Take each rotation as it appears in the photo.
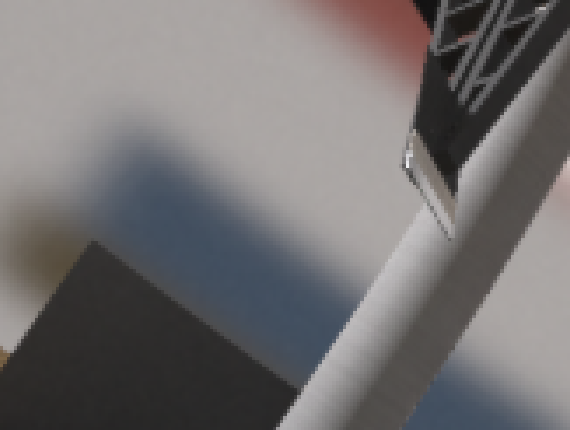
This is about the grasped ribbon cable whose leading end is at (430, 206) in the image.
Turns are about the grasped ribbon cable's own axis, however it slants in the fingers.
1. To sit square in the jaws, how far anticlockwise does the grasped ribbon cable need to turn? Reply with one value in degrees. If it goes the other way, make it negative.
14.6
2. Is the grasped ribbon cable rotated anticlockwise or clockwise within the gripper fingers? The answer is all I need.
clockwise
